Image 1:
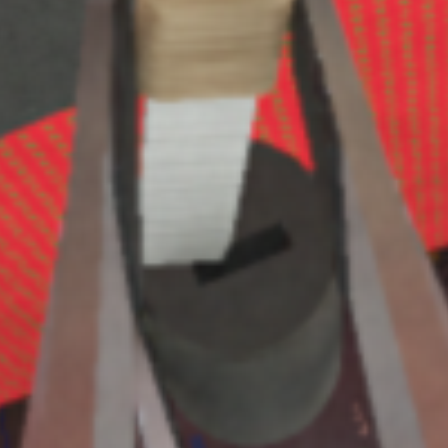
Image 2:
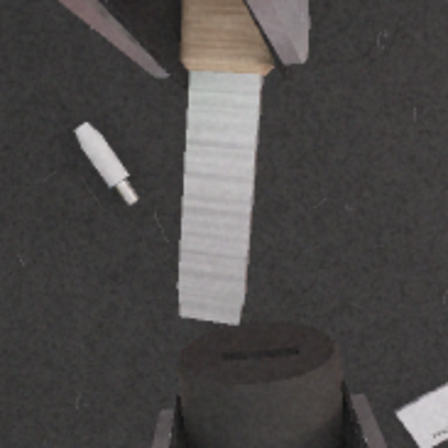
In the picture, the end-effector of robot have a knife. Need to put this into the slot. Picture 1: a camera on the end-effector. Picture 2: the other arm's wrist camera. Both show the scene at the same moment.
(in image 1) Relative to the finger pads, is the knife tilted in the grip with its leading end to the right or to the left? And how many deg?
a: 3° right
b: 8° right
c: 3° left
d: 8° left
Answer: d
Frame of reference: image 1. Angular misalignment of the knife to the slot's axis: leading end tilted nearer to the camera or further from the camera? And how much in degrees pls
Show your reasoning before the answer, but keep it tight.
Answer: Leading end at (180, 258)
50 mm back along its center line: (199, 110)
If it were straight, that would be at (150, 130)
The difference has a component of 12.5 px further from the camera
At about 6.12 px/mm, that's 12.5 / 6.12 = 2.0 mm
Its back end leans asin(2.0 / 50) = 2° that way, so its leading end points nearer to the camera
Final answer: 2° nearer
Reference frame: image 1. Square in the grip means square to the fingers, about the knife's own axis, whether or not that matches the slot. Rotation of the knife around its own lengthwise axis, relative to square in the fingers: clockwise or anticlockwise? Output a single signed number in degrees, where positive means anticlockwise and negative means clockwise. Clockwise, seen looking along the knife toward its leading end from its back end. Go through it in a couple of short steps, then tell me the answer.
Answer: Across its leading end, its midline runs from (139, 261) to (220, 255)
Square in the fingers, that would run from (139, 259) to (221, 257)
So it's rolled about 3° anticlockwise
Final answer: 3
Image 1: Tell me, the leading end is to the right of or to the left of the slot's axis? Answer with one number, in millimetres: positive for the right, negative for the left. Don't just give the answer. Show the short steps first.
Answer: Leading end at (180, 258), slot at (241, 253)
Gap along the axis ≈ 10.5 mm
Pushed straight in, it lands at (185, 280)
Its miss has a component of 59.9 px to the left
Scale that way ≈ 5.18 px/mm
Offset = 59.9 / 5.18 = 11.6 mm
Final answer: -11.6
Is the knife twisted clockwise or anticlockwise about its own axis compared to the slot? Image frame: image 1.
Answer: Clockwise
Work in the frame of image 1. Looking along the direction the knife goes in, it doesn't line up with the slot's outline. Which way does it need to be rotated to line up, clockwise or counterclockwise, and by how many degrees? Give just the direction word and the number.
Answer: counterclockwise 14
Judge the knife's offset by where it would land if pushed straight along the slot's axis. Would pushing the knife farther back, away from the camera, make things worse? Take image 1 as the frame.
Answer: No
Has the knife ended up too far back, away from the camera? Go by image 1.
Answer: No
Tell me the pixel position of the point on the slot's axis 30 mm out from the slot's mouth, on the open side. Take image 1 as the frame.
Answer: (231, 185)
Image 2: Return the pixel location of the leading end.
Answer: (209, 319)
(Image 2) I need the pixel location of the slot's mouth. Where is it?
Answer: (259, 353)
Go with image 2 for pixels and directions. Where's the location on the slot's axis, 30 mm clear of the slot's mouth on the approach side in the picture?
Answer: (249, 240)
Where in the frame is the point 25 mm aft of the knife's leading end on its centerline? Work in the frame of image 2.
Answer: (216, 222)
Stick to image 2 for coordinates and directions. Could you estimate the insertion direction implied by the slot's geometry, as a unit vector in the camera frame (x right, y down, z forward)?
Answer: [0.09, 0.97, 0.22]
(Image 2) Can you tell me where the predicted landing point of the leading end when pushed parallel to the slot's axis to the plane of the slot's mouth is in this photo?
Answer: (213, 358)
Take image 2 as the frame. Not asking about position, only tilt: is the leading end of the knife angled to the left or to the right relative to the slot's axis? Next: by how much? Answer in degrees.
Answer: 10° left
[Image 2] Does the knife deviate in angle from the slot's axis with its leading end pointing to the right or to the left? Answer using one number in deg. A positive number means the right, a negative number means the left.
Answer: -10
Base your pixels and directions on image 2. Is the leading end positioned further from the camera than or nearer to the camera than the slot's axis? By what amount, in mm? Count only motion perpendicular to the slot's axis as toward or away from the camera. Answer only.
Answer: 0.1 mm nearer
